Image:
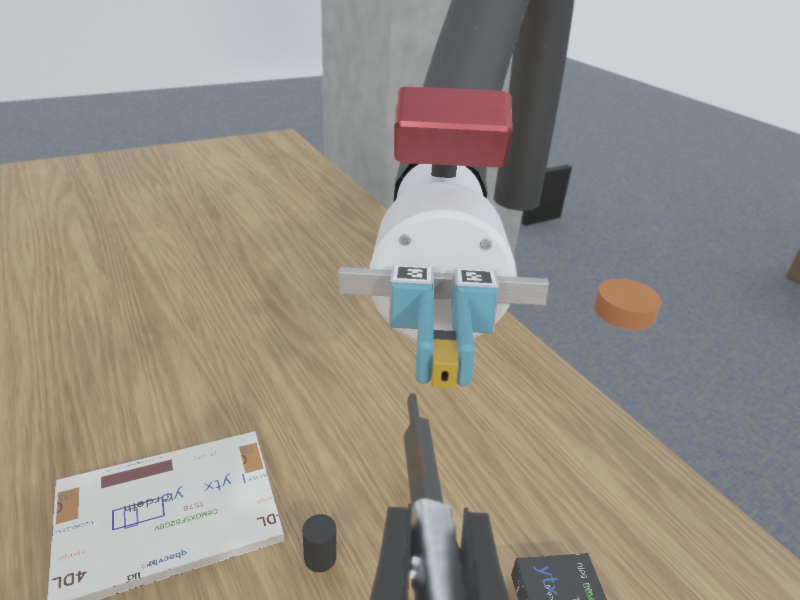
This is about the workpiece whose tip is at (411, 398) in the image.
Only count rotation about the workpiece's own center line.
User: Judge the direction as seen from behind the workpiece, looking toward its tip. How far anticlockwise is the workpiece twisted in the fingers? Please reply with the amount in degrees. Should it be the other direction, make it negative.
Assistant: -20
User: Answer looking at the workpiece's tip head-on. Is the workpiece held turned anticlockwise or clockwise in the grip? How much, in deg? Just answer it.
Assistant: 20° anticlockwise
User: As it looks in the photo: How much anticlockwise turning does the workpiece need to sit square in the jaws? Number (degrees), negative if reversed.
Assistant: +20
